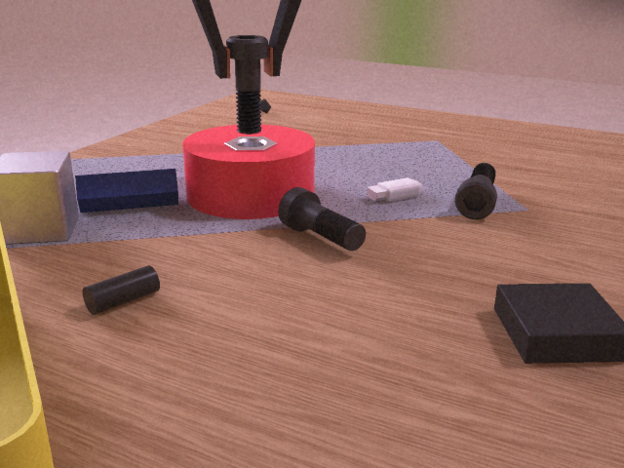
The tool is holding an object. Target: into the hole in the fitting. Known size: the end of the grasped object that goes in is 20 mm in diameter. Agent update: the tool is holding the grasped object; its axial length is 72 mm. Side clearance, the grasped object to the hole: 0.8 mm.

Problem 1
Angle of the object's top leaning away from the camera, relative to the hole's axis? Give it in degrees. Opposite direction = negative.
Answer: 0
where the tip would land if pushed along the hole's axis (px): [249, 145]
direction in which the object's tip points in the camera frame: [-0.01, 0.91, 0.41]
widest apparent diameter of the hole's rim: 27 px
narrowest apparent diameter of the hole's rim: 8 px
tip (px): [249, 131]
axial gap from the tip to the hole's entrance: 11 mm

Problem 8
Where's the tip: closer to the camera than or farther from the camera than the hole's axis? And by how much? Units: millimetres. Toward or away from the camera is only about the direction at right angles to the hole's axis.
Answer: Hard to tell from this view: probably between 10 mm closer and 2 mm farther. A closer look or another angle would help.
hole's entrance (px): [250, 142]

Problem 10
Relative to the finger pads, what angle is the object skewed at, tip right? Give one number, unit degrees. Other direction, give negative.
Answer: 1
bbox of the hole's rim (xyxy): [237, 139, 264, 146]
